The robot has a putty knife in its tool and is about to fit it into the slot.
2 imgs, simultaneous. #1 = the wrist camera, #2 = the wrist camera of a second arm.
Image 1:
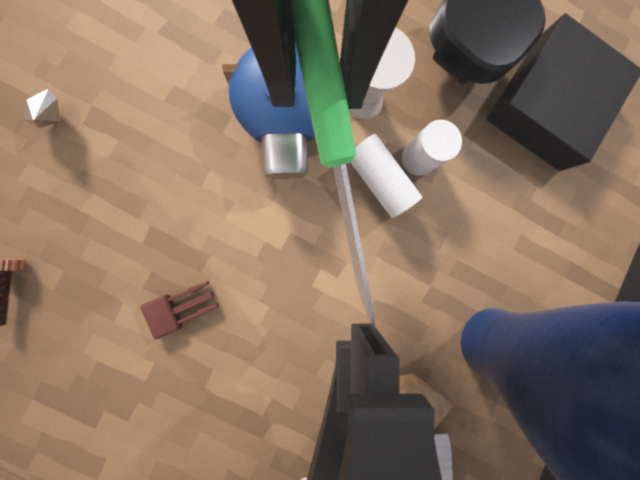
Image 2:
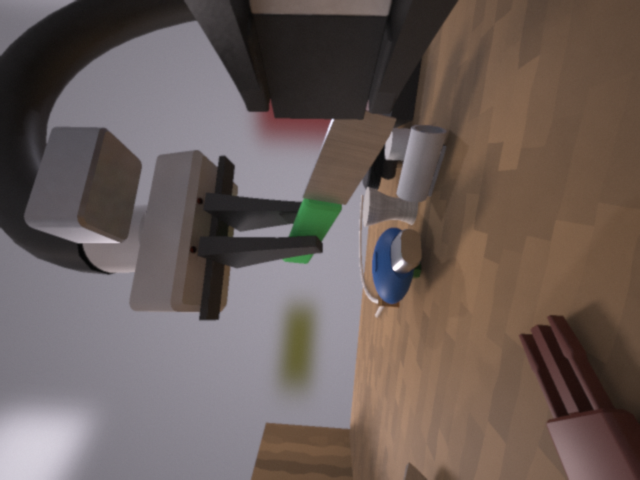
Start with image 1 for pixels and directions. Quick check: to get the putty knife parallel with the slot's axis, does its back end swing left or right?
Right

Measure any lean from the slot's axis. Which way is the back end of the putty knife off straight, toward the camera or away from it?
Toward the camera, by 19°.

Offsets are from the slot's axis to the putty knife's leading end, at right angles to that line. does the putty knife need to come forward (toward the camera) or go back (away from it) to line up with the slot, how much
forward, 20.7 mm

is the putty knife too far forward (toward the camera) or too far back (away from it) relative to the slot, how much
too far back, 20.7 mm

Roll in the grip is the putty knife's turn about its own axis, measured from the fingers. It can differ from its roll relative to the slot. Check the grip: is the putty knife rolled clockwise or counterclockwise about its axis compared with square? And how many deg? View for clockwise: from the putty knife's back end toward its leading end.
Counterclockwise, 2 degrees

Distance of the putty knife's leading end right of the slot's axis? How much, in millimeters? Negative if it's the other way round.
-1.5
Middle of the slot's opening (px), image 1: (371, 337)
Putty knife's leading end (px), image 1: (367, 312)
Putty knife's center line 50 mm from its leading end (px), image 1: (343, 193)
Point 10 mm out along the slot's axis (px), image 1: (371, 307)
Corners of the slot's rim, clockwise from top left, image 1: (359, 325), (367, 325), (387, 354), (375, 353)
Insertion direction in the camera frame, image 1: [-0.02, 1.00, -0.03]
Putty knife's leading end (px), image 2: (370, 111)
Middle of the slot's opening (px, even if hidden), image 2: (319, 110)
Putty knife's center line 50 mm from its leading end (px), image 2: (330, 189)
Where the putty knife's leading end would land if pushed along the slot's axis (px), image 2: (371, 105)
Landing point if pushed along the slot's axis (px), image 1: (367, 321)

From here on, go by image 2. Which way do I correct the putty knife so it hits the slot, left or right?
left
